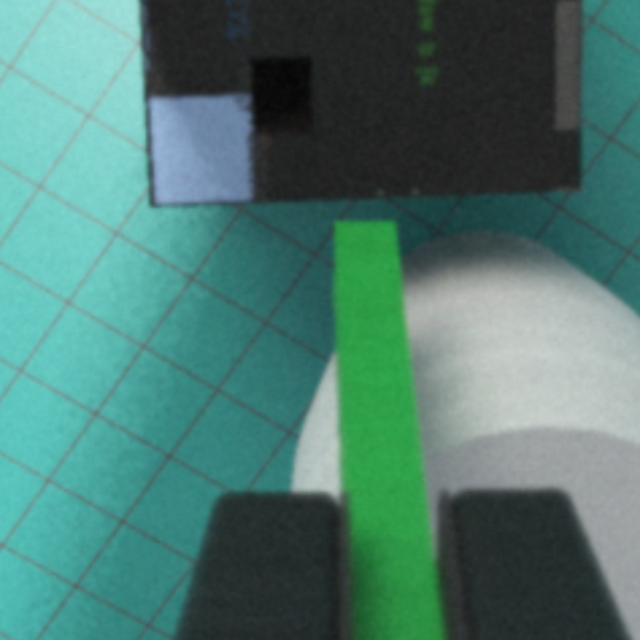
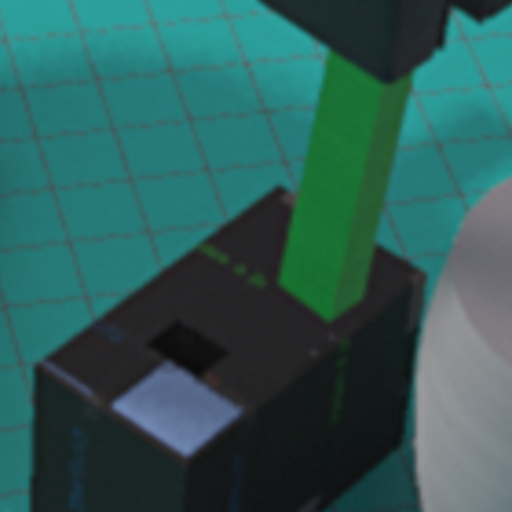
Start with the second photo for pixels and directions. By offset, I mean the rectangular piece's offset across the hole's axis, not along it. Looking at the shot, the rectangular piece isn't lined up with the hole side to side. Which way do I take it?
Left
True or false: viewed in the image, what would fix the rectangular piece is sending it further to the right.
False
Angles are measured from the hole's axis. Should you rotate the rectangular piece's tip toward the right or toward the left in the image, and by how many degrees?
Toward the right, 4°
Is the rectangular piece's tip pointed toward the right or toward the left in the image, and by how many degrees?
Toward the left, 4°
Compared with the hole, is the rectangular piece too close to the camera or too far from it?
Too close
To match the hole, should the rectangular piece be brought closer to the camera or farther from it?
Farther
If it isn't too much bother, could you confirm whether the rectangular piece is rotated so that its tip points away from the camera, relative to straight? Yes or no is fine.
Yes
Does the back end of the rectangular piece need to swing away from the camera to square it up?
Yes
